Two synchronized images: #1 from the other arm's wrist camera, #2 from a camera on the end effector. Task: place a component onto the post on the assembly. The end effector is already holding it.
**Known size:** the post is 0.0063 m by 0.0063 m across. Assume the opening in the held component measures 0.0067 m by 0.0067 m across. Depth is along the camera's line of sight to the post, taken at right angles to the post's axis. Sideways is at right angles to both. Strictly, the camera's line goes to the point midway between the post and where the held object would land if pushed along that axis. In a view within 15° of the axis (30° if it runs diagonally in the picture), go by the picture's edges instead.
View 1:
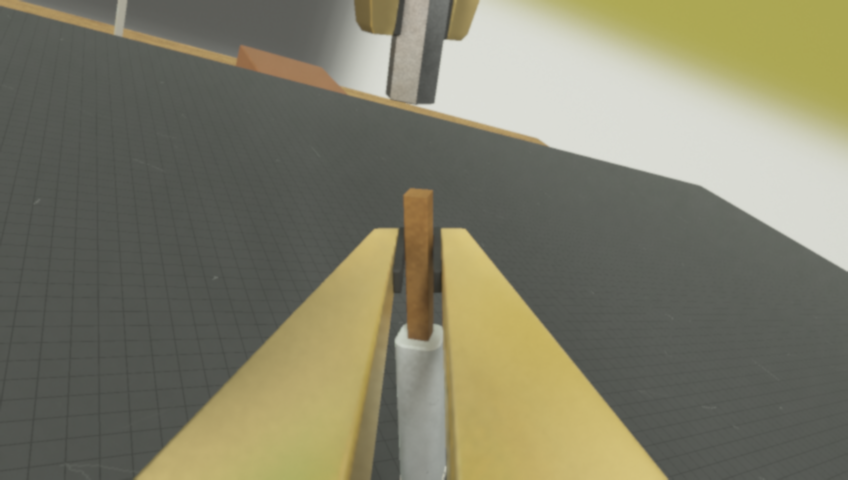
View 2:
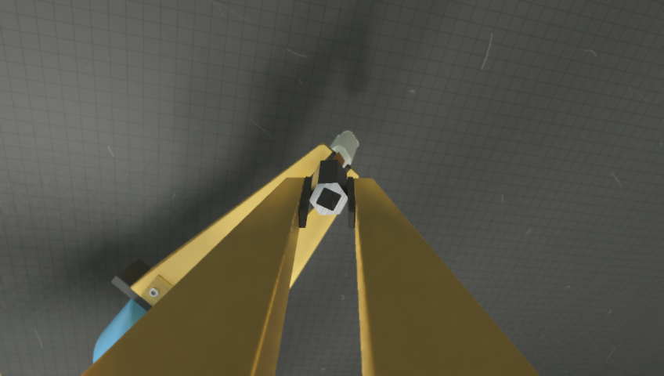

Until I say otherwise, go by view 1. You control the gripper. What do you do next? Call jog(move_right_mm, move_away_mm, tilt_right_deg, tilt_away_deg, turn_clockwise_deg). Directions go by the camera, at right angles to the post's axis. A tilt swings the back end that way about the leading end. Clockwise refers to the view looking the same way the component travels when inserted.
jog(1.8, -9.0, -9, 0, 30)
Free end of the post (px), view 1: (418, 193)
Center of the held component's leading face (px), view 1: (409, 99)
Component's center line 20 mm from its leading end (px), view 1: (420, 16)
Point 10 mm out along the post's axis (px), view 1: (417, 155)
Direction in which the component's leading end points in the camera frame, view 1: [-0.14, 0.90, 0.40]
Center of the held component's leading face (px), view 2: (330, 173)
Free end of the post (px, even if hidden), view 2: (326, 179)
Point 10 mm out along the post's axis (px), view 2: (323, 184)
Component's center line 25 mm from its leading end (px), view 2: (328, 198)
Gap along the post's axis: 2.2 cm
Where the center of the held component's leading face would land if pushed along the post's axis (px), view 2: (336, 161)
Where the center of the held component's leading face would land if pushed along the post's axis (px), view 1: (411, 182)
